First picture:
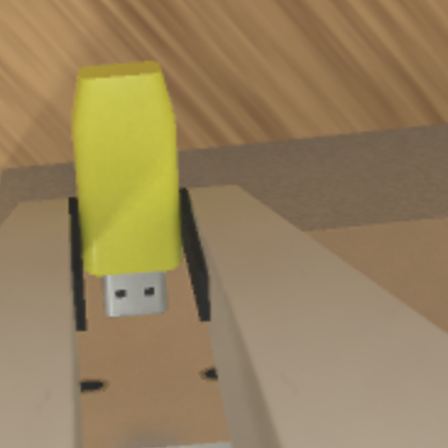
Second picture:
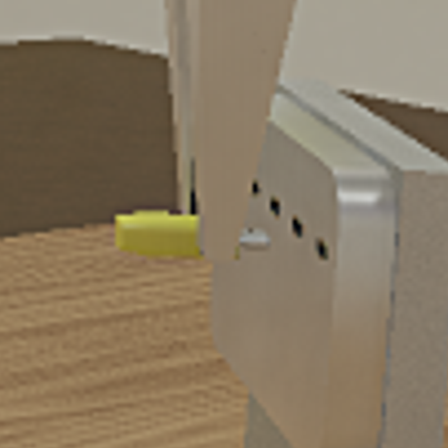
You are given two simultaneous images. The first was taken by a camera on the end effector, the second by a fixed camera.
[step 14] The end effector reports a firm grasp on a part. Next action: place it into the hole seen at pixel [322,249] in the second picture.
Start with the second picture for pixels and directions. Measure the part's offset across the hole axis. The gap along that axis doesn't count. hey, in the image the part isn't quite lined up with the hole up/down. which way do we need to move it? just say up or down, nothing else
down
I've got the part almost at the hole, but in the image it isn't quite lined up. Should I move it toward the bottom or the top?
bottom
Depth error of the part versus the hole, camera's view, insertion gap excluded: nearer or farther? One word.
farther
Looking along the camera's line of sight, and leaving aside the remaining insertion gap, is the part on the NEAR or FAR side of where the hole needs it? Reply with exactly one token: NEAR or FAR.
FAR
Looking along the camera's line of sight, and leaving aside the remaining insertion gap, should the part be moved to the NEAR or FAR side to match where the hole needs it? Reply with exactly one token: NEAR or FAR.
NEAR
